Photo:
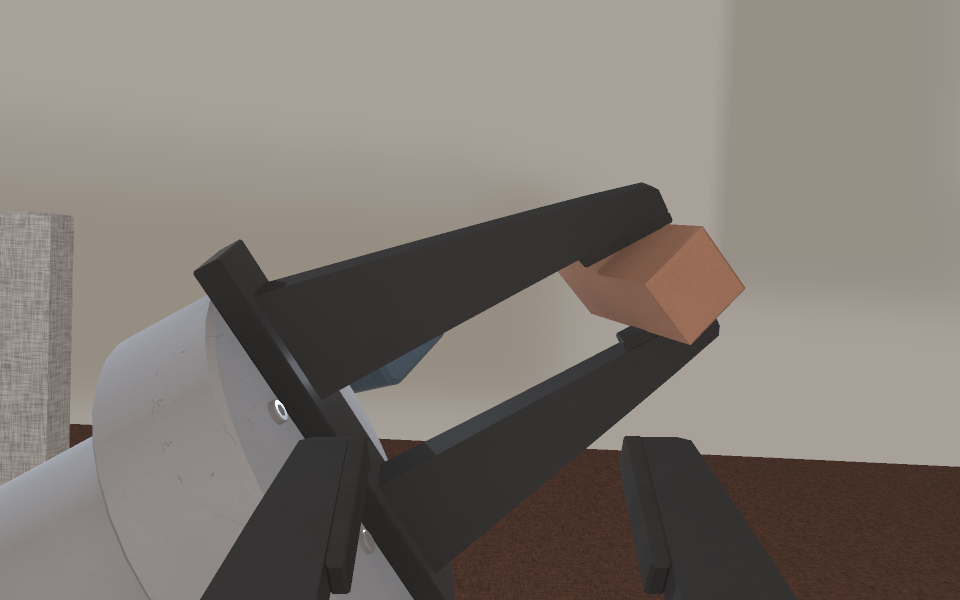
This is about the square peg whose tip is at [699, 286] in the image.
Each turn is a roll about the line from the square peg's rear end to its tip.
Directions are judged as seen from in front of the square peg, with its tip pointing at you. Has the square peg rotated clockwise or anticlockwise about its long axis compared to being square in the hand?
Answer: anticlockwise
